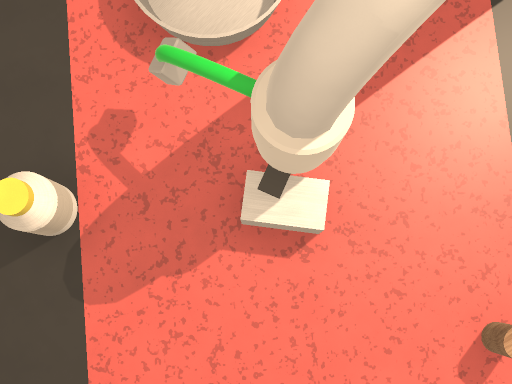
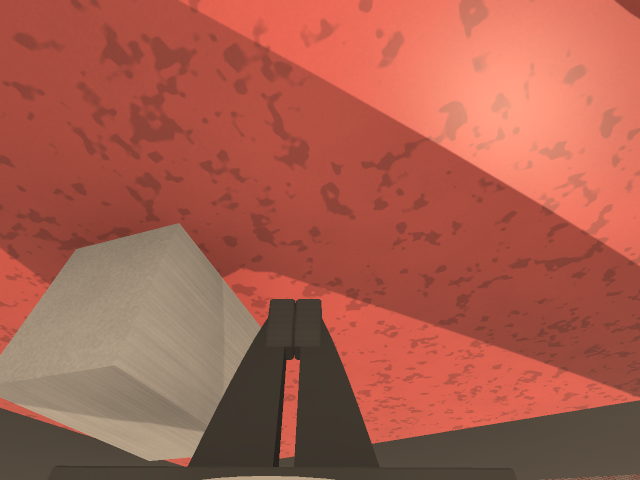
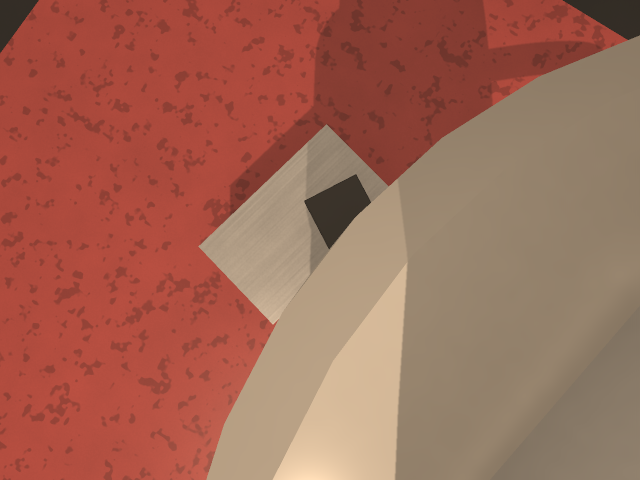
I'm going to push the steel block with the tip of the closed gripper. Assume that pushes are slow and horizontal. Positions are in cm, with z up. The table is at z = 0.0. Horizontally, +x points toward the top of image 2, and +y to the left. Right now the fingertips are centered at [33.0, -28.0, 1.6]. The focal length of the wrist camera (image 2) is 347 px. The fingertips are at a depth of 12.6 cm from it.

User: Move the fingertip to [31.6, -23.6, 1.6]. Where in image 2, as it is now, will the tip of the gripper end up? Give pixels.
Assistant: [186, 327]

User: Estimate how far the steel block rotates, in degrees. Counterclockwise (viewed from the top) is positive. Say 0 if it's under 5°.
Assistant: 0

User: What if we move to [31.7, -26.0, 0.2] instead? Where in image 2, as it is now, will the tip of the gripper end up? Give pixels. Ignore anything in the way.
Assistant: [251, 297]
